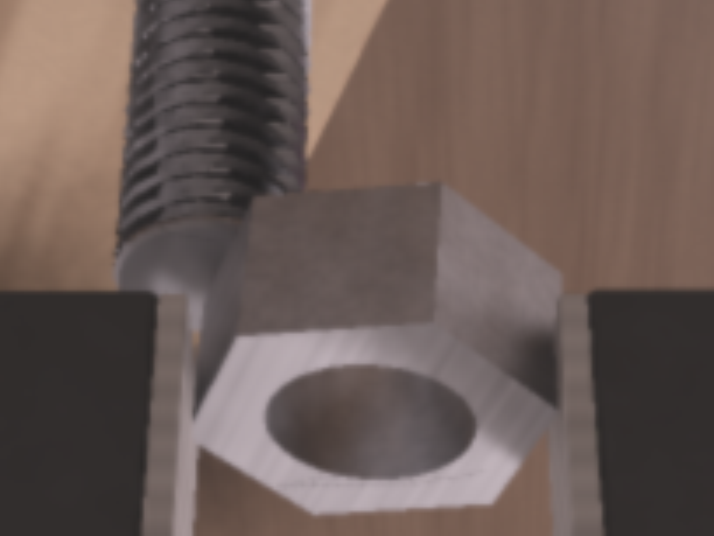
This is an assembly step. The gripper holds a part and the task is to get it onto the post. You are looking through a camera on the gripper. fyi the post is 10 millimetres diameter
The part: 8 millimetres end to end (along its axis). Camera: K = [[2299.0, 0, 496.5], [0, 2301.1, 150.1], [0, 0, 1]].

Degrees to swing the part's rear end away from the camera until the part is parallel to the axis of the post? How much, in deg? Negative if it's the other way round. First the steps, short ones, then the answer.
If it were straight, the part would be seen about 54° from end-on
It's seen about 54° from end-on
Its rear end leans 54 - 54 = 0°
Answer: 0
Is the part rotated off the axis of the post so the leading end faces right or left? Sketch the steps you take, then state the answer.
Leading end at (381, 282)
10 mm back along its center line: (368, 450)
If it were straight, that would be at (381, 451)
The difference has a component of 12.9 px left
At about 20.83 px/mm, that's 12.9 / 20.83 = 0.6 mm
Its rear end leans asin(0.6 / 10) = 3° that way, so its leading end points right
Answer: right
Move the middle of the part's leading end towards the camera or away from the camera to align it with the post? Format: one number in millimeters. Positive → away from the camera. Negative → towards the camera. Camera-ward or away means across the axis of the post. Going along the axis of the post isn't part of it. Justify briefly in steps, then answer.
Leading end at (381, 282), post at (208, 281)
Gap along the axis ≈ 0.7 mm
Pushed straight on, it lands at (381, 271)
Its miss has a component of 13.7 px towards the camera
Scale that way ≈ 11.56 px/mm
Offset = 13.7 / 11.56 = 1.2 mm
Answer: 1.2
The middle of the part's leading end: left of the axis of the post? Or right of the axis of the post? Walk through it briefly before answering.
Leading end at (381, 282), post at (208, 281)
Gap along the axis ≈ 0.7 mm
Pushed straight on, it lands at (381, 271)
Its miss has a component of 172.5 px right
Scale that way ≈ 19.67 px/mm
Offset = 172.5 / 19.67 = 8.8 mm
Answer: right
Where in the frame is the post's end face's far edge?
(209, 334)
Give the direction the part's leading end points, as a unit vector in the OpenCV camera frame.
[0.03, -0.77, 0.63]
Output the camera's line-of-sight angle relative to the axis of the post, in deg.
54
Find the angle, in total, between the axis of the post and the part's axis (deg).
4
